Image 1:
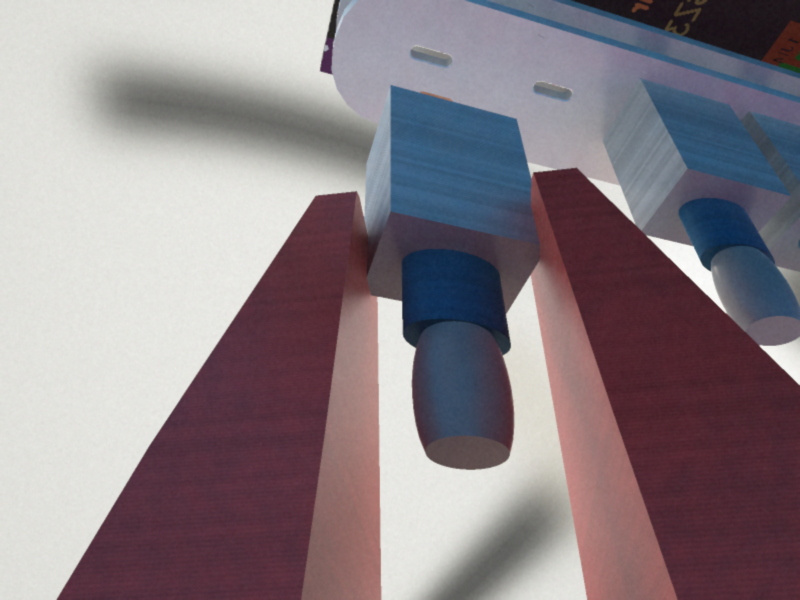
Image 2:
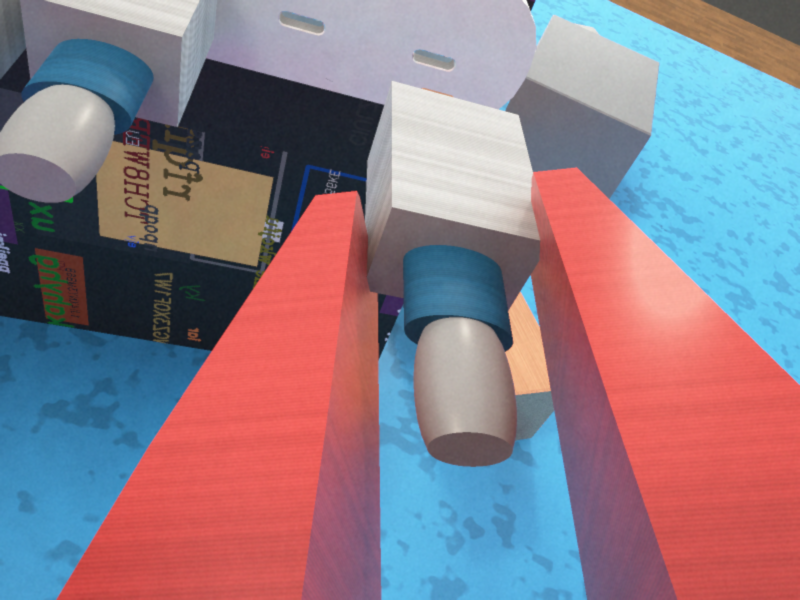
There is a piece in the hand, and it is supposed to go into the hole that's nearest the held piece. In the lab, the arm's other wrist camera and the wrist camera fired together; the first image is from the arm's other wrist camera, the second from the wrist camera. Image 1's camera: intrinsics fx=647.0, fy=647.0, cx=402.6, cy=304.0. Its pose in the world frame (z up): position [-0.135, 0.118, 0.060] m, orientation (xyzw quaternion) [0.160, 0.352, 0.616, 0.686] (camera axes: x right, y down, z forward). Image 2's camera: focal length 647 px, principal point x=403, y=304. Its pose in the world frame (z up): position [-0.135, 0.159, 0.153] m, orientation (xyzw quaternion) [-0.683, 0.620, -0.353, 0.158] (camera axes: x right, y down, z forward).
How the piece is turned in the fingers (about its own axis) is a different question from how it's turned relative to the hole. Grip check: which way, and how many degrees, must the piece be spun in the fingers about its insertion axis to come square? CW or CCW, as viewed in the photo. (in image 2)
CCW 24°

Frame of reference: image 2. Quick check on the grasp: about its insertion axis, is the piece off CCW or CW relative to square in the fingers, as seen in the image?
CW

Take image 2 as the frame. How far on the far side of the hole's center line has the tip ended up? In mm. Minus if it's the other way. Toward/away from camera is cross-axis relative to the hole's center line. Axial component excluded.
-1

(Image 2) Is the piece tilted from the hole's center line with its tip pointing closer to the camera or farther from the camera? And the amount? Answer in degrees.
0 deg
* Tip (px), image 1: x=435, y=97
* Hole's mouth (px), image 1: x=431, y=56
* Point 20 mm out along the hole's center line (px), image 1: x=437, y=123
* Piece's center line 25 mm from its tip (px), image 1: x=444, y=200
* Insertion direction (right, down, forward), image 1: [-0.01, -0.73, 0.68]
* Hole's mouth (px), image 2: x=434, y=60
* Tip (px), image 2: x=436, y=94
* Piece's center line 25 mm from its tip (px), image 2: x=446, y=197
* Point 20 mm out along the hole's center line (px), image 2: x=440, y=127
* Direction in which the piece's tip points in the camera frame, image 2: [-0.01, -0.73, 0.68]
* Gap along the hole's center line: 12 mm
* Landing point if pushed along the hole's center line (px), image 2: x=433, y=57
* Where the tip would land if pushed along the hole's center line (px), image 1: x=432, y=60
